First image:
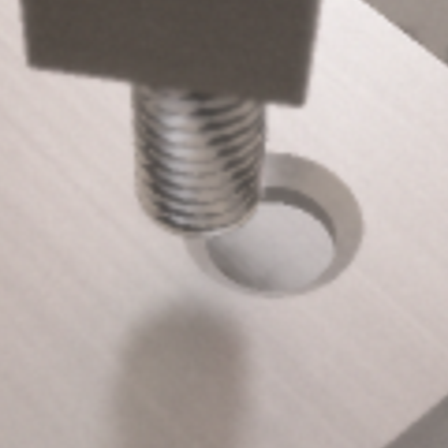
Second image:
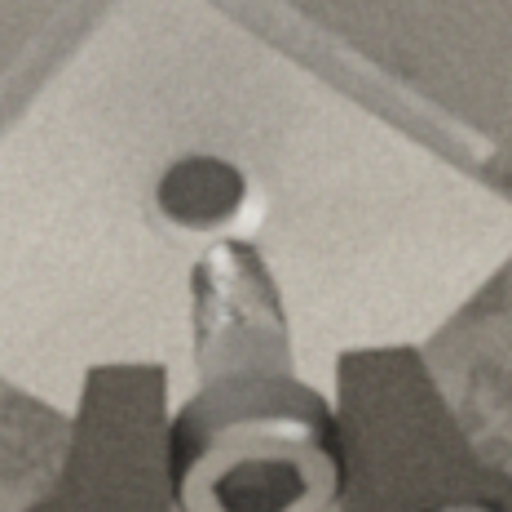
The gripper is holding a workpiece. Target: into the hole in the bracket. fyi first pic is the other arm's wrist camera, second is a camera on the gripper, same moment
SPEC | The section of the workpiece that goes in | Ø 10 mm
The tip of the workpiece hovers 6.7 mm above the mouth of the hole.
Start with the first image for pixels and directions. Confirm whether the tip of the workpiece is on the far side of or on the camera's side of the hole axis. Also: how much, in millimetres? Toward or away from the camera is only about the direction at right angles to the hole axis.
2.2 mm to the camera's side
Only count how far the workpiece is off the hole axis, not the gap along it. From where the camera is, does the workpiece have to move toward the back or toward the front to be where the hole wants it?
back
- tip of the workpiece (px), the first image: x=199, y=190
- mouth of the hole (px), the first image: x=271, y=222
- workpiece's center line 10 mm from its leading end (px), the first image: x=199, y=103
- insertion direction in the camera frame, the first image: [-0.03, 0.66, 0.75]
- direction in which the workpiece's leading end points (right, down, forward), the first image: [-0.03, 0.66, 0.75]
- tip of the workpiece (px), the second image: x=232, y=269
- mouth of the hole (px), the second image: x=202, y=202
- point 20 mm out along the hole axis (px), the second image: x=212, y=299
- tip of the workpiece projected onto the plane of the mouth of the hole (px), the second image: x=228, y=238
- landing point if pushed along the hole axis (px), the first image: x=199, y=243
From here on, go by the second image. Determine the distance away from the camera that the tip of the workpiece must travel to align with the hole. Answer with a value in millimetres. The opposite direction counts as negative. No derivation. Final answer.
-5.6
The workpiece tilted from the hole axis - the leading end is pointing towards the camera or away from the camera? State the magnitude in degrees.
0°
